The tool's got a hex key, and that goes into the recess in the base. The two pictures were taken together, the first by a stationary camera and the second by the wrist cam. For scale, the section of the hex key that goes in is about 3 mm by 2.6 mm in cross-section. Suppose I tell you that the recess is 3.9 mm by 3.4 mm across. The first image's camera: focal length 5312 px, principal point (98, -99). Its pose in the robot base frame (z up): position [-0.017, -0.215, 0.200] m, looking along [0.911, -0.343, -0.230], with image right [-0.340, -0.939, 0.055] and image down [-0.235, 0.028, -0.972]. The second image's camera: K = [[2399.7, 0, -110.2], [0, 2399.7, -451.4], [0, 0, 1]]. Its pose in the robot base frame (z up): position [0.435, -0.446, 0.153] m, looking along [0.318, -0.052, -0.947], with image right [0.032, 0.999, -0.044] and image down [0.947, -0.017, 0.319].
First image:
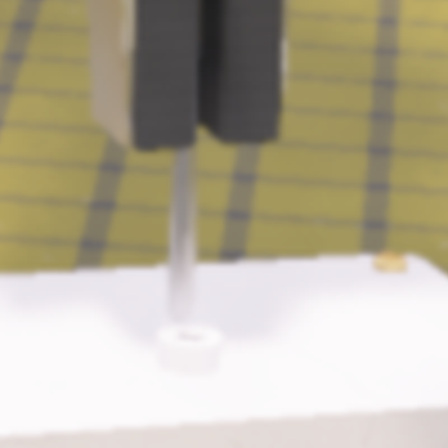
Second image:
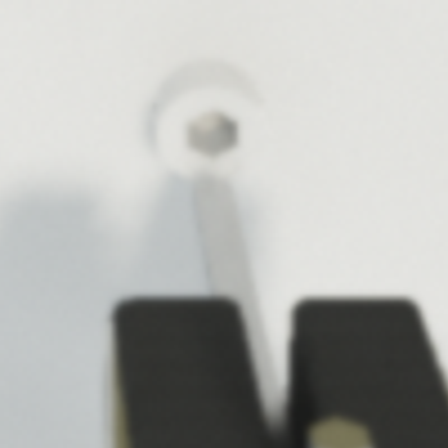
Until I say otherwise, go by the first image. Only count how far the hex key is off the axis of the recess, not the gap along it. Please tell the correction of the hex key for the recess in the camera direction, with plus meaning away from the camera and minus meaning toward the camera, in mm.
-3.3 mm
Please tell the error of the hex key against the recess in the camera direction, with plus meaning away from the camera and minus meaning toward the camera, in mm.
+3.3 mm
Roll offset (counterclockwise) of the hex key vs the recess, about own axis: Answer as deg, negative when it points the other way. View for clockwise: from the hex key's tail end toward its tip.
-1
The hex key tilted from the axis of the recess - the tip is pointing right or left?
right
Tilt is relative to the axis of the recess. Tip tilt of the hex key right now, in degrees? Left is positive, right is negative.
-2°
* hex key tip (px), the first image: (180, 316)
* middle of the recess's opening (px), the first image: (190, 336)
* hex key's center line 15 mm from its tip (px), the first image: (183, 193)
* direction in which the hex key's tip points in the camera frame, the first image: [-0.02, 0.97, 0.25]
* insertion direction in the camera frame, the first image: [-0.05, 0.97, 0.23]
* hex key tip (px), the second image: (211, 191)
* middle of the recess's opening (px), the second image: (211, 135)
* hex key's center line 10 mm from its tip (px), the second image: (231, 279)
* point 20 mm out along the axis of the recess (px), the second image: (239, 320)
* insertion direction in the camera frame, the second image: [0.04, -0.32, 0.95]
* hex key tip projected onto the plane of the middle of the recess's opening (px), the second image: (209, 181)
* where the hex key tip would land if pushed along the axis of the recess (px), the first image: (179, 326)
